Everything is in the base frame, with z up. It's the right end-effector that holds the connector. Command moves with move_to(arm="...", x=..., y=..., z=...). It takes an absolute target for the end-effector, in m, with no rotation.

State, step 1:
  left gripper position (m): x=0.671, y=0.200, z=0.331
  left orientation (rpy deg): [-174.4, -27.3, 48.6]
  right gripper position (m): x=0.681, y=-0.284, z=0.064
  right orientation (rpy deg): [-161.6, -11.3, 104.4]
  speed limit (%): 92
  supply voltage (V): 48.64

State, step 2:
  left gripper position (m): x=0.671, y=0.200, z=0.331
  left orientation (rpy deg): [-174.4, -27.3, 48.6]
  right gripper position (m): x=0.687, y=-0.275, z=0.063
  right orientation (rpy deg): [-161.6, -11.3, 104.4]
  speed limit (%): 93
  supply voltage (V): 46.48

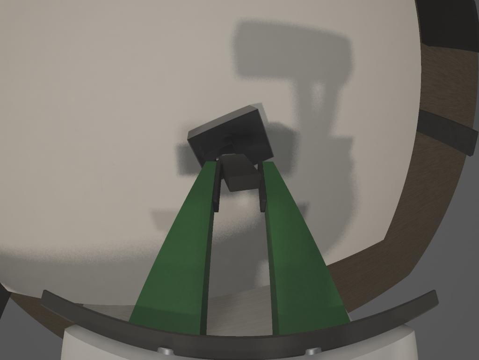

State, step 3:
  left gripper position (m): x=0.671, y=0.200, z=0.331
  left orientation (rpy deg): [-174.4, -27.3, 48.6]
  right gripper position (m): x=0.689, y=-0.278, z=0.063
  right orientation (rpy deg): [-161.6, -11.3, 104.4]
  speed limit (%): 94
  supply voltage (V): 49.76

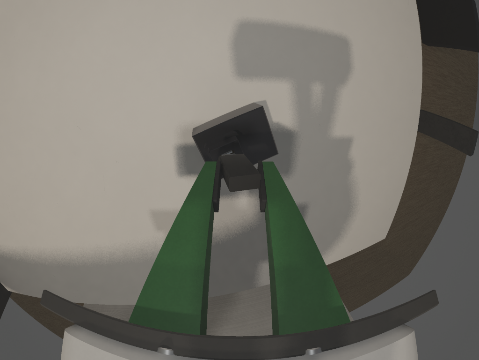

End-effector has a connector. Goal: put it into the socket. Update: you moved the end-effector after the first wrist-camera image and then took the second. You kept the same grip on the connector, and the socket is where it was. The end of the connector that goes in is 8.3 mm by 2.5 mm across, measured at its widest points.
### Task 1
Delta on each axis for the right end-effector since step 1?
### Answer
x=0.008, y=0.006, z=-0.001
